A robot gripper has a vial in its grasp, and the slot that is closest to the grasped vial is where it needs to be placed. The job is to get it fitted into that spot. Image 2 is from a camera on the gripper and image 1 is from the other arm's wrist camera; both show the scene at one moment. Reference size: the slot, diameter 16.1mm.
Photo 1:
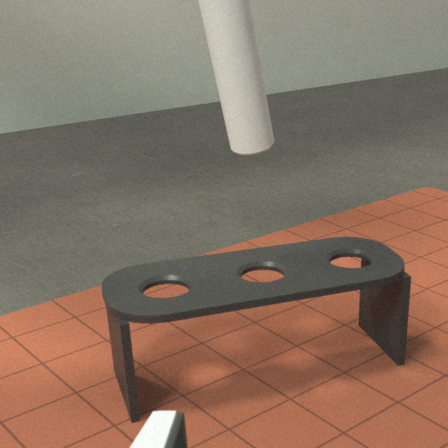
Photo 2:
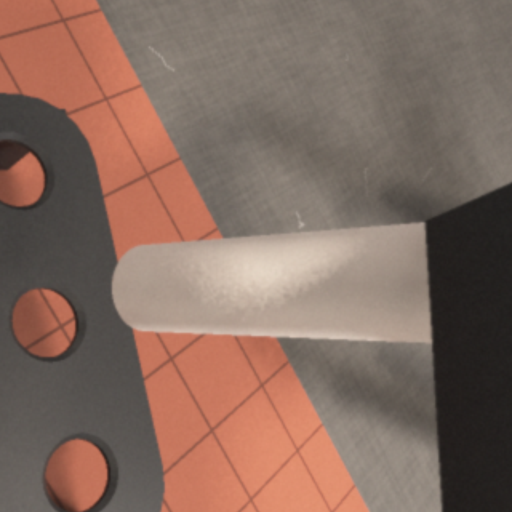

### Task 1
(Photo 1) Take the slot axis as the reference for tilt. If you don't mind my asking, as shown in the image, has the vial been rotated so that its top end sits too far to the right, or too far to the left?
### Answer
Its top end sits 9° too far to the left.
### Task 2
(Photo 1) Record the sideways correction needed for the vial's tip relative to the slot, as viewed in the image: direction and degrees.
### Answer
Left, 9°
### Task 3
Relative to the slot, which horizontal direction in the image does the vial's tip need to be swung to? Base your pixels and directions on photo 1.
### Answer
Left
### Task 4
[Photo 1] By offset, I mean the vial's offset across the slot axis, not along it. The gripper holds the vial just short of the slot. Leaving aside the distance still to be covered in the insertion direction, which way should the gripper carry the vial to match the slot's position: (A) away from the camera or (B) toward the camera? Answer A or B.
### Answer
B
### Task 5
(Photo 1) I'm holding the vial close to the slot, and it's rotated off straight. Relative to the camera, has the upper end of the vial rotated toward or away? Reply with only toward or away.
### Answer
toward
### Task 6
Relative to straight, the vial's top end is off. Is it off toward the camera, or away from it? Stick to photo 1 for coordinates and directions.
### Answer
toward
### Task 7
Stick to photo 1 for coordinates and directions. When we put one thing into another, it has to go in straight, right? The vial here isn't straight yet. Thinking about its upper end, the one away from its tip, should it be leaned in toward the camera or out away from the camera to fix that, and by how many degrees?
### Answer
Out away from the camera, 10 degrees.
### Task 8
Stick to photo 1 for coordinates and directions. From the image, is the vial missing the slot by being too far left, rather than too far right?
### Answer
Yes
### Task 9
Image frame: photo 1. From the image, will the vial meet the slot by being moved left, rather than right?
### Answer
No
